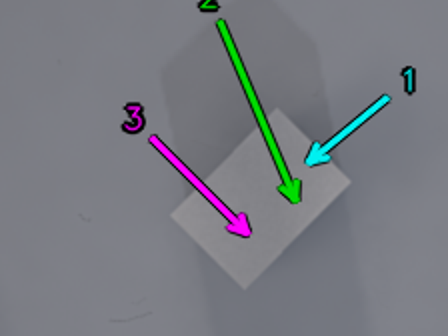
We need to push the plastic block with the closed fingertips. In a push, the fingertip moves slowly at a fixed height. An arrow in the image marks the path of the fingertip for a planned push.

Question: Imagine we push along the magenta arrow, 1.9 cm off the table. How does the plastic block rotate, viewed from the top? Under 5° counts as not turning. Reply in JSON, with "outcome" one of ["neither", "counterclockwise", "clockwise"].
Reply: {"outcome": "counterclockwise"}
